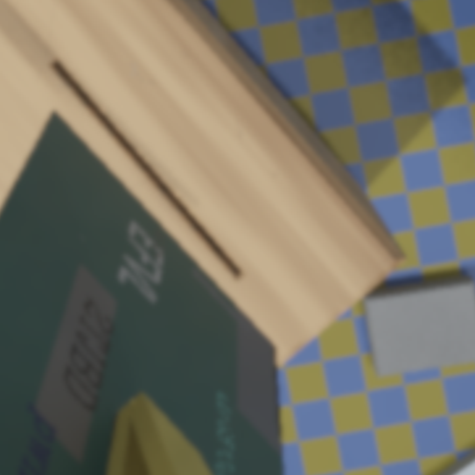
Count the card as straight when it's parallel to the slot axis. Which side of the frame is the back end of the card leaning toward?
Left

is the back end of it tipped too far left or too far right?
left

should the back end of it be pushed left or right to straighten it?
right

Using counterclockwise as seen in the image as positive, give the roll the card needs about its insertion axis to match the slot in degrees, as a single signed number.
-2.5

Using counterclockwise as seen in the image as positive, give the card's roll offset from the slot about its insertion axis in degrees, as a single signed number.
2.5

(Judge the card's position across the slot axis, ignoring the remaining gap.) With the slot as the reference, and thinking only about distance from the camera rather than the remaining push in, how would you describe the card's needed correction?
Closer to the camera

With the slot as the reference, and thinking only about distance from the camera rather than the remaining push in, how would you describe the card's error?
Further from the camera than the target

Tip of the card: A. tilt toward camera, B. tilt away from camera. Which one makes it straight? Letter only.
B

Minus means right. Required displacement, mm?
2.1 mm

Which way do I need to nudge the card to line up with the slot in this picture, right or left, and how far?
Left, 2.1 mm
